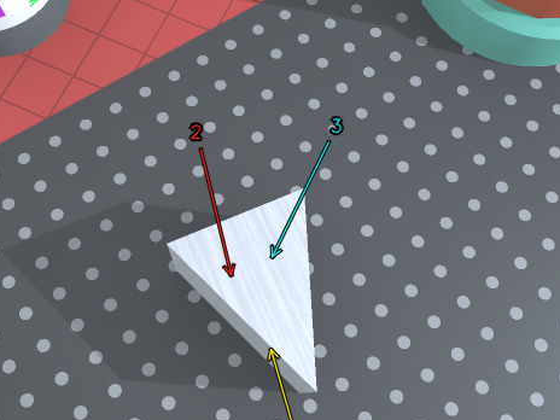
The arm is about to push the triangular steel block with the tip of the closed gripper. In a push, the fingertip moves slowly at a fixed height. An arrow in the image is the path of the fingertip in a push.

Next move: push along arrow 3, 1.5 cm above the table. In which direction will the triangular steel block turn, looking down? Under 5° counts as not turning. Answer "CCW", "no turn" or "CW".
no turn
